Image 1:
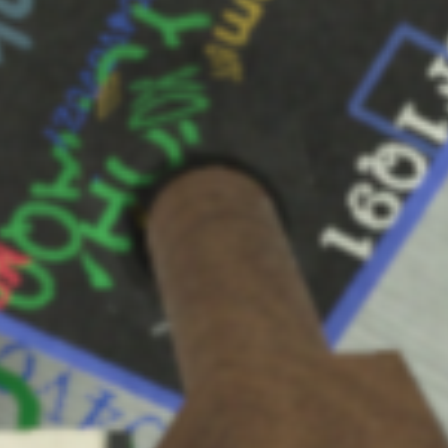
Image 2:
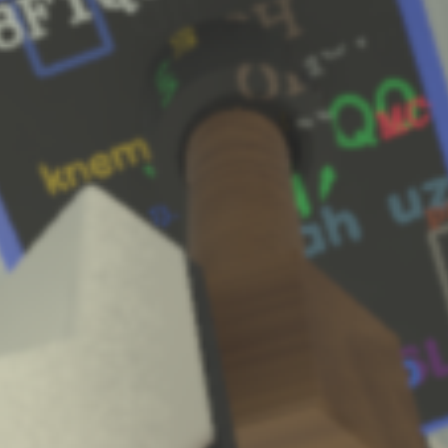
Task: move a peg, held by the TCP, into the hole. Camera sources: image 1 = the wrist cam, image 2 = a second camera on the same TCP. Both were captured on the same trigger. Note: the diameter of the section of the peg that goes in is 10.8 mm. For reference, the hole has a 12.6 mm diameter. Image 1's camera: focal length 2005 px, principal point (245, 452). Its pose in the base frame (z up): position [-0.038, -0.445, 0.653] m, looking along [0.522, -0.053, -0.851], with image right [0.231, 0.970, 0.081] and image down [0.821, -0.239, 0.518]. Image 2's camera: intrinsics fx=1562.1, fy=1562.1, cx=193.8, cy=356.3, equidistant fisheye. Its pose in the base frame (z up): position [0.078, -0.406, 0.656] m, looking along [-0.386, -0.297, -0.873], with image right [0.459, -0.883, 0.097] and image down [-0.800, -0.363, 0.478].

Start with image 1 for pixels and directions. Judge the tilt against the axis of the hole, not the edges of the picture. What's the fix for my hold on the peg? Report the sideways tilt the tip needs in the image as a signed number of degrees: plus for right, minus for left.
4°
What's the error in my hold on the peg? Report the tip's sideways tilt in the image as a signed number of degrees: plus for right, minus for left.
-4°
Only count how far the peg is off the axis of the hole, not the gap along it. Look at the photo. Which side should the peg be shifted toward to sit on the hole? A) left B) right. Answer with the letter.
A
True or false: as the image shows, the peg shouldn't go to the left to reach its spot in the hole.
False
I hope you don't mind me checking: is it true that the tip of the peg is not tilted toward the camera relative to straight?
Yes
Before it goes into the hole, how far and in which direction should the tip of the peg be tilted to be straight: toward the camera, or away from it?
3° toward the camera
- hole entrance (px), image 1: (202, 234)
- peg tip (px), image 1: (212, 230)
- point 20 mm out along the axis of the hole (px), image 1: (219, 346)
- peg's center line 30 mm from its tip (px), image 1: (262, 384)
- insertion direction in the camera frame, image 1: [-0.08, -0.52, 0.85]
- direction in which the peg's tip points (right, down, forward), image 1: [-0.13, -0.46, 0.88]
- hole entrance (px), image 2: (245, 154)
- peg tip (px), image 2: (236, 156)
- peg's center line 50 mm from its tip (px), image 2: (261, 396)
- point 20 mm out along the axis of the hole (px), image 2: (271, 229)
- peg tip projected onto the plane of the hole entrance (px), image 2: (236, 154)
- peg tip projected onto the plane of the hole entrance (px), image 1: (211, 227)
